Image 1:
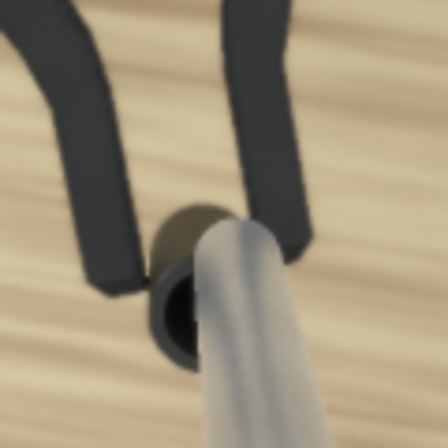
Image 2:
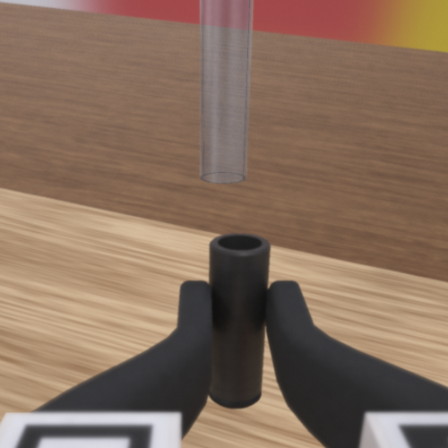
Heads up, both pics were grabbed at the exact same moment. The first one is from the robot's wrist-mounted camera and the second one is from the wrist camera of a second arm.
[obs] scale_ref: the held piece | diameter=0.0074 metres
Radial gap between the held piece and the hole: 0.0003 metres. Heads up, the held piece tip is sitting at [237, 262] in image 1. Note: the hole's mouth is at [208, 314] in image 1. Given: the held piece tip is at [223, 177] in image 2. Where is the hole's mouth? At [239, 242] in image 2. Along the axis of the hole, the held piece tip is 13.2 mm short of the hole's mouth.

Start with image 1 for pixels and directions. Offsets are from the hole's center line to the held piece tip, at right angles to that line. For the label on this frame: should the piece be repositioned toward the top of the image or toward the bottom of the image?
Bottom

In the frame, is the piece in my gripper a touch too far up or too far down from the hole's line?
up

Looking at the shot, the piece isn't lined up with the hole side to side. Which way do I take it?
Left

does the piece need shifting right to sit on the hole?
no
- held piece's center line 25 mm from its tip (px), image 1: [246, 316]
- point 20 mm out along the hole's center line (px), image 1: [211, 359]
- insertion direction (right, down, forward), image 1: [0.02, -0.33, 0.94]
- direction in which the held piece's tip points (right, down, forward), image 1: [0.02, -0.33, 0.94]
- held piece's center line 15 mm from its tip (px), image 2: [225, 74]
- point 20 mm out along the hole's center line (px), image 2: [243, 126]
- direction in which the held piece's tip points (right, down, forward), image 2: [0.00, 0.88, 0.47]
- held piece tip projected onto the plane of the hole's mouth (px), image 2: [221, 255]
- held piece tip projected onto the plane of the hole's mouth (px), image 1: [233, 238]
